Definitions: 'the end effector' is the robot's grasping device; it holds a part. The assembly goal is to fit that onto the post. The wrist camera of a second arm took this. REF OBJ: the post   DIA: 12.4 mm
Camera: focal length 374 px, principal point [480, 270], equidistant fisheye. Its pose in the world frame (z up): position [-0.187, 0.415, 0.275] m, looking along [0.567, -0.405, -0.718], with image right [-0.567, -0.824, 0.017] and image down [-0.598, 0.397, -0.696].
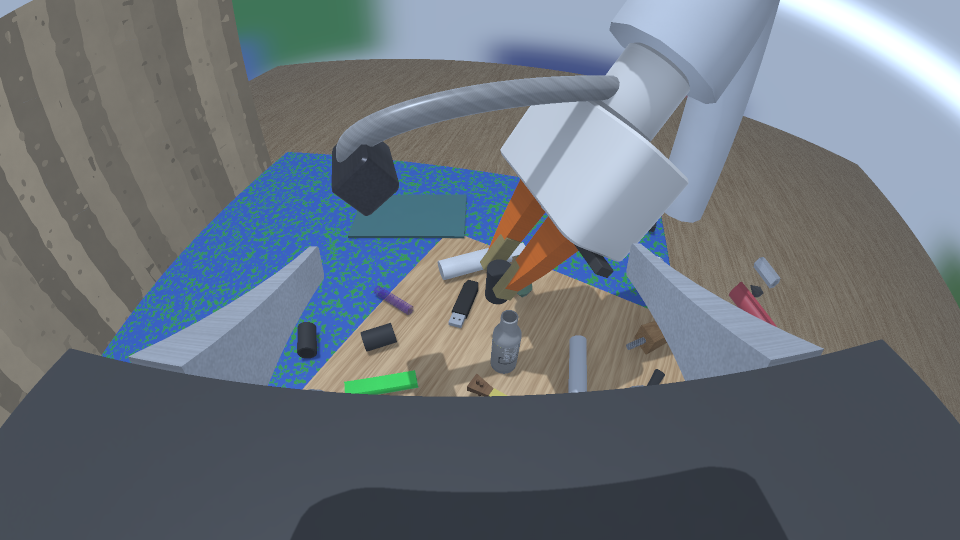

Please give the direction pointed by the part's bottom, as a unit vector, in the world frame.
[0.03, 0.01, -1.00]
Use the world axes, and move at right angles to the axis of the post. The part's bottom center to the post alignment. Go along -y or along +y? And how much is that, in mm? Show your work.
Move right ≈ 10.6 mm, along [-0.66, -0.75, 0.00]
Move to the far side ≈ -17.9 mm, along [0.75, -0.66, 0.00]
y: 10.6 × -0.75 + -17.9 × -0.66 = 3.9 mm
Answer: +y, 3.9 mm
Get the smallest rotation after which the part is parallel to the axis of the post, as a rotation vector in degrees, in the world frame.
[-1, 2, 0]
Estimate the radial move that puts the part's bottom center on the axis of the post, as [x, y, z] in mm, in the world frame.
[-20.4, 3.9, 0.0]
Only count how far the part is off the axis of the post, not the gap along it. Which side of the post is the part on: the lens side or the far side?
the far side
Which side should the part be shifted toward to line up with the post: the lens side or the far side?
the lens side
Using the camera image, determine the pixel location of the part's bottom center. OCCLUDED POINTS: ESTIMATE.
[497, 295]
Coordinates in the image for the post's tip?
[509, 316]
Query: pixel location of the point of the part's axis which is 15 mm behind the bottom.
[498, 281]
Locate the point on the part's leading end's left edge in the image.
[484, 293]
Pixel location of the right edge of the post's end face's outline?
[518, 317]
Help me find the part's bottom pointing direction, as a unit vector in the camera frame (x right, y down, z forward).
[-0.04, 0.68, 0.73]
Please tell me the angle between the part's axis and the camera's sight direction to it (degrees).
40 degrees
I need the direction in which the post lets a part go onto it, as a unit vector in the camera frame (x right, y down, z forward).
[-0.02, 0.70, 0.72]
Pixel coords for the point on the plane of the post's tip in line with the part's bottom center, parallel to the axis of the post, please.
[497, 295]
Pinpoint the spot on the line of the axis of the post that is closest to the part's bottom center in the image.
[509, 315]
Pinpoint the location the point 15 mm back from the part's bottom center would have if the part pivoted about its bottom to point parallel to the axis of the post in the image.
[498, 281]
